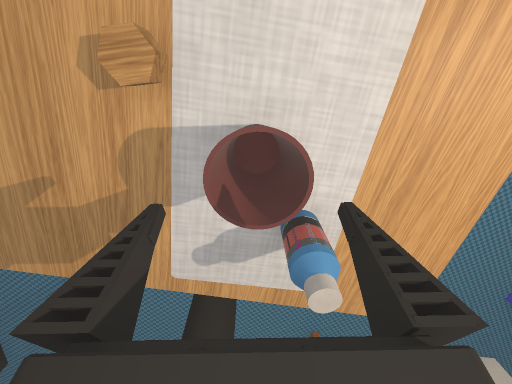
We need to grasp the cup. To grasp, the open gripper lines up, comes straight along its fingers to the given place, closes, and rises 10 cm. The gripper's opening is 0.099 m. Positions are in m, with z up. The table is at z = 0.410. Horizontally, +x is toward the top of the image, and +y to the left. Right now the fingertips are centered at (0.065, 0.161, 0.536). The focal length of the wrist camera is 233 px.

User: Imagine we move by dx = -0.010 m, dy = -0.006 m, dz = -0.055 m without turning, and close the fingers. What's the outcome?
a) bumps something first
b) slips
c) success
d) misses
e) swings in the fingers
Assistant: c

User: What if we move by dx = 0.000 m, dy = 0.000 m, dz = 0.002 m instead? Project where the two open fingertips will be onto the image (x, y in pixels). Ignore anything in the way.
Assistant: (163, 210) and (339, 208)

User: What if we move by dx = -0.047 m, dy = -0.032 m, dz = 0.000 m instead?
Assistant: (225, 272) and (376, 270)

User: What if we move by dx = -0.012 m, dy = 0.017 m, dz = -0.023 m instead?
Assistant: (153, 208) and (299, 206)

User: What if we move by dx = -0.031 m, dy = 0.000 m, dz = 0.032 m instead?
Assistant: (152, 296) and (351, 293)

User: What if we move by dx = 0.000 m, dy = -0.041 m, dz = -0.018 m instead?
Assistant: (238, 194) and (392, 193)

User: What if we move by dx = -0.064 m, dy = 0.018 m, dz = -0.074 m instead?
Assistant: (182, 229) and (284, 228)
